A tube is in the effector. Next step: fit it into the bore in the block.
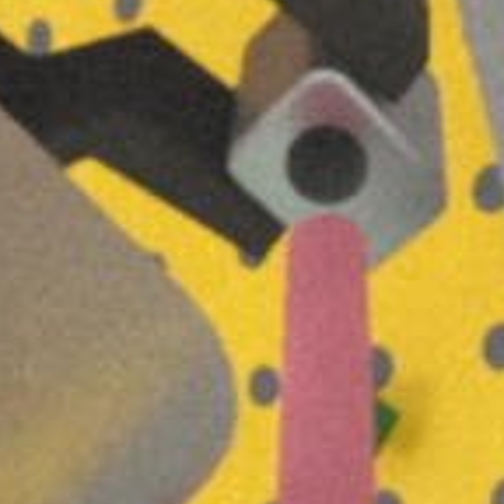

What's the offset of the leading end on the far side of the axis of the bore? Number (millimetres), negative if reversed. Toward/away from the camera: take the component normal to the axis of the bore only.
3.0
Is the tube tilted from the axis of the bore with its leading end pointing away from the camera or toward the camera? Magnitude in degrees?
Away, 1.9 degrees
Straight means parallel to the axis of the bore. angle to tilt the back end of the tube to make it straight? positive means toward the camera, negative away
-1.9°
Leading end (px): [326, 250]
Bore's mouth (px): [326, 165]
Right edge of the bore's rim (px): [368, 168]
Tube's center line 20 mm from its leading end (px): [326, 361]
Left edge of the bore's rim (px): [284, 163]
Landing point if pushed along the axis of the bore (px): [328, 190]
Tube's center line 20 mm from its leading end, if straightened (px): [323, 366]
